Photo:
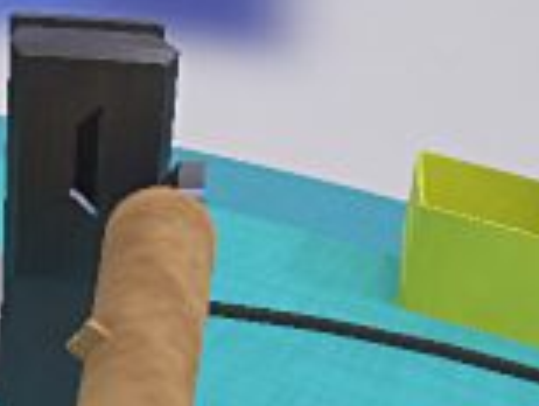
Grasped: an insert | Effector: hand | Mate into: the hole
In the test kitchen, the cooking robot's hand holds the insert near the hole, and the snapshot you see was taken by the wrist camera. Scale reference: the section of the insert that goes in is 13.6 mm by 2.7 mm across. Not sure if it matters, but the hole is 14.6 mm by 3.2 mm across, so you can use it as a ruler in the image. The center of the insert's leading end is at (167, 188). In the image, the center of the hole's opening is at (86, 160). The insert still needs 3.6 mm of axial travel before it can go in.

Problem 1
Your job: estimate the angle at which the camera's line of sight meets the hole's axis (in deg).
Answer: 14
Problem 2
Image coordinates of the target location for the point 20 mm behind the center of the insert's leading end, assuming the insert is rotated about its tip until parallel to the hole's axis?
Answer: (188, 234)
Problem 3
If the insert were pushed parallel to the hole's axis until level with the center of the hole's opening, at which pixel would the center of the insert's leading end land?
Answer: (164, 181)
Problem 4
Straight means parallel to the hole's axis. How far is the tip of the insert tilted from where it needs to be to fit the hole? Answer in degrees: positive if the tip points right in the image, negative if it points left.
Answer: +9°
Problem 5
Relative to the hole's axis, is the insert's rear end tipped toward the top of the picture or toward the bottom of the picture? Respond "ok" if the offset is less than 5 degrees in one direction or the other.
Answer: Down
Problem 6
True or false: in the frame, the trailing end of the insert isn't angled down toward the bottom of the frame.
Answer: False
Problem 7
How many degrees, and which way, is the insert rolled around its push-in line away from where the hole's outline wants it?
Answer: 33° clockwise.
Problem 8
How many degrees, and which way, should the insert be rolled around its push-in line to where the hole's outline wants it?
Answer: 33° counterclockwise.
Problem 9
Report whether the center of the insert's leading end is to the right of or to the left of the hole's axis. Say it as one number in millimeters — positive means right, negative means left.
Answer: 11
